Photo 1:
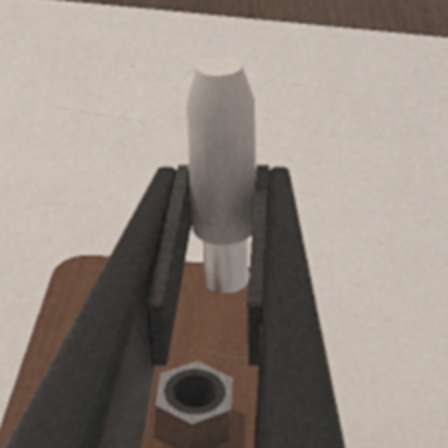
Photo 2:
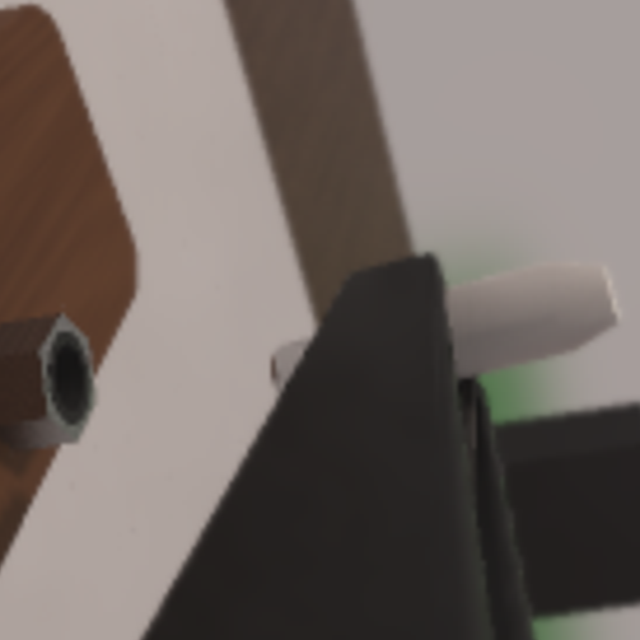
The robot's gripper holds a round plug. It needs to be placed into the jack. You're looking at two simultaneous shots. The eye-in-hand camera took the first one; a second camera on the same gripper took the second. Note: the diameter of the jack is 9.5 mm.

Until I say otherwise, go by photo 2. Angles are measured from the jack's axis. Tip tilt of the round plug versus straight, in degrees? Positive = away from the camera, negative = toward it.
+3°
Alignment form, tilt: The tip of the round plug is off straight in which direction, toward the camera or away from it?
The tip is off straight by 3° away from the camera.
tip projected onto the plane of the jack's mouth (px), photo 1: (216,396)
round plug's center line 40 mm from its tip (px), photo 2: (553,308)
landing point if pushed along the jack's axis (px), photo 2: (77,408)
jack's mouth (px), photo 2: (69,377)
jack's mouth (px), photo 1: (195,391)
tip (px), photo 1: (226,284)
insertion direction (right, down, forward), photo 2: [-0.98, 0.16, 0.07]
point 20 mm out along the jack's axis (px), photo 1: (201,316)
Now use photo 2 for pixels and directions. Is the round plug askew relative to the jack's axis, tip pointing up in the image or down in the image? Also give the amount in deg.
down, 5 deg
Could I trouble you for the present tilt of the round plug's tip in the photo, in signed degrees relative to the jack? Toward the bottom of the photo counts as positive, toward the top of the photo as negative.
+5°
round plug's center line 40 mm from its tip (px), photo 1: (220,107)
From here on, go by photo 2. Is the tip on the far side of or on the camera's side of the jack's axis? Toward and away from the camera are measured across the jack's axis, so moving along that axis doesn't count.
far side
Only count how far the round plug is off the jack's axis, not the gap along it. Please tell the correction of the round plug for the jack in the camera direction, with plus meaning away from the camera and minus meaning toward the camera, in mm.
-1.7 mm
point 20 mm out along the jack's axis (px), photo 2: (206,356)
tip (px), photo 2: (279,377)
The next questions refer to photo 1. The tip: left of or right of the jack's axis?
right
